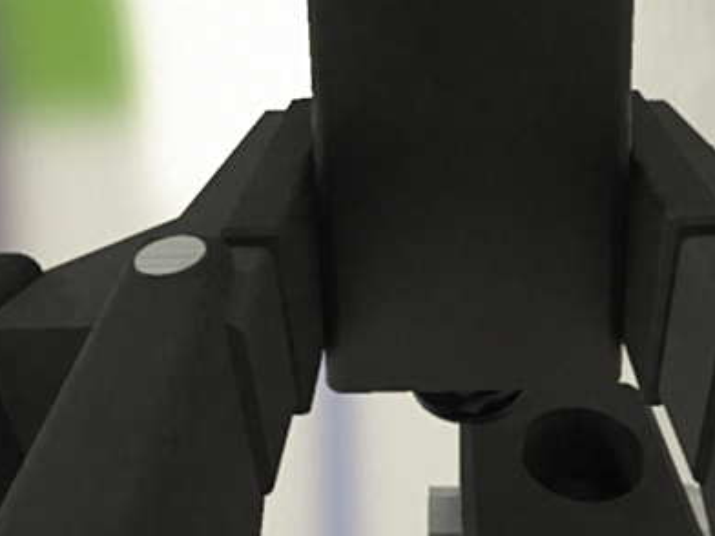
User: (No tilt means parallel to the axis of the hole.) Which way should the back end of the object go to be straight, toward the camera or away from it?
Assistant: Away from the camera, by 5°.

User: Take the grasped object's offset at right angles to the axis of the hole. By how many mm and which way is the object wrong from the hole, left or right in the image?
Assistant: 14.9 mm left

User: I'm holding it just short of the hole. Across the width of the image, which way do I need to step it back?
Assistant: To the right.

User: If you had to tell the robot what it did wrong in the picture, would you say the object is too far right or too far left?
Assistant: I'd say it's too far left.
